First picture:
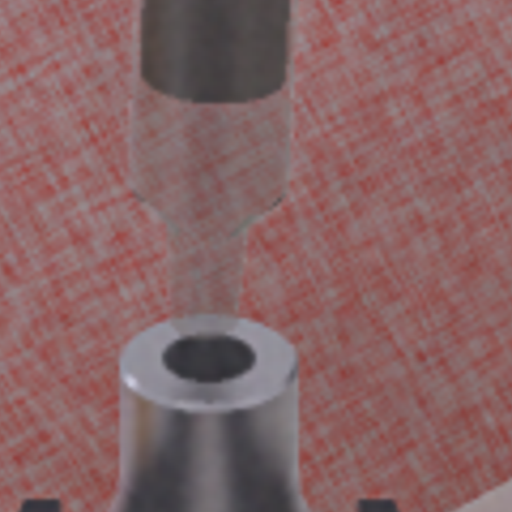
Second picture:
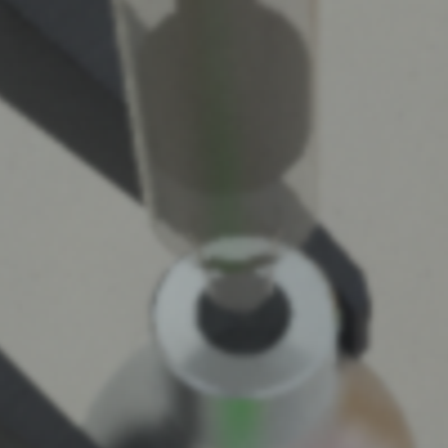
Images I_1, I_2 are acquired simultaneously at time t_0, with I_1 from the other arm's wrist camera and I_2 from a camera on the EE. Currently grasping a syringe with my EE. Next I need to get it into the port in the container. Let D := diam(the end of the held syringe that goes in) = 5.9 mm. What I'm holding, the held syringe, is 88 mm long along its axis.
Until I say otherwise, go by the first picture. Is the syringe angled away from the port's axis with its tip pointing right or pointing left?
left

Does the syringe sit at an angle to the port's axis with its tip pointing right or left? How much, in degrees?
left, 2°
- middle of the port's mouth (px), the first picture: (209, 357)
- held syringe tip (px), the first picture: (203, 322)
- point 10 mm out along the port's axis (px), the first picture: (209, 232)
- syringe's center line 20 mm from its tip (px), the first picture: (213, 65)
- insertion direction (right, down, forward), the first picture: [0.00, 0.96, 0.30]
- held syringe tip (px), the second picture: (239, 281)
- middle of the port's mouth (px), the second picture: (242, 313)
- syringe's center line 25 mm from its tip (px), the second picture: (222, 71)
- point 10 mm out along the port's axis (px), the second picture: (241, 238)
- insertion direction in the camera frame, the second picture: [0.13, 0.55, 0.83]
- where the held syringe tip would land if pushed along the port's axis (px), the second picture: (240, 303)
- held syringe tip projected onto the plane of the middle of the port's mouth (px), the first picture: (203, 362)

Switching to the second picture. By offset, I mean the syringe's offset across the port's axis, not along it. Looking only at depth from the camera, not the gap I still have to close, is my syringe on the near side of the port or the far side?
It's on the far side.
